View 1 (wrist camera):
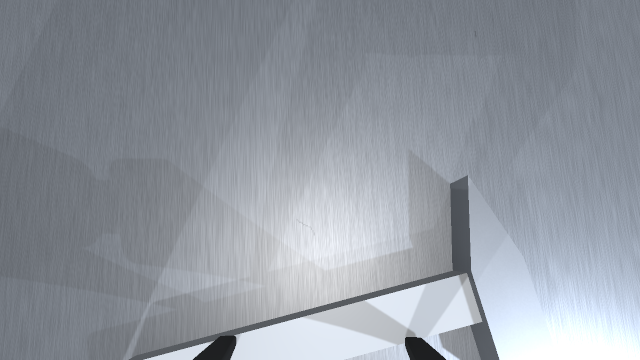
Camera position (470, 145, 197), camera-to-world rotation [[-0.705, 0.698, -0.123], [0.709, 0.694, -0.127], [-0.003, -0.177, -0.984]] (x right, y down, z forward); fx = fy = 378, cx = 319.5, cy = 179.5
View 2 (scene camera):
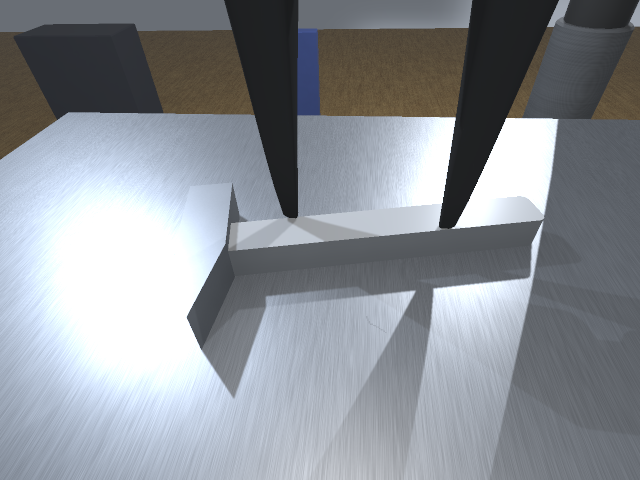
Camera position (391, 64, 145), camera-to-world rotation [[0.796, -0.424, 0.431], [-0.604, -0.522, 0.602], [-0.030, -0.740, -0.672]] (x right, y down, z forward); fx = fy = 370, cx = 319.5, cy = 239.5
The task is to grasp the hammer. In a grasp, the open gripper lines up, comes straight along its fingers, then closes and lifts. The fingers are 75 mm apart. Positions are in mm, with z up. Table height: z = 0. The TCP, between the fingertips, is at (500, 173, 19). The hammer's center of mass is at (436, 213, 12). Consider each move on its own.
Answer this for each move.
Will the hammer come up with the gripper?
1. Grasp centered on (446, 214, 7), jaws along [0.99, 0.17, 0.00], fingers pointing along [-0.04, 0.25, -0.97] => No
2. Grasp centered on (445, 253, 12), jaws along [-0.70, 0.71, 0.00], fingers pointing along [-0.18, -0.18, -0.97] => No
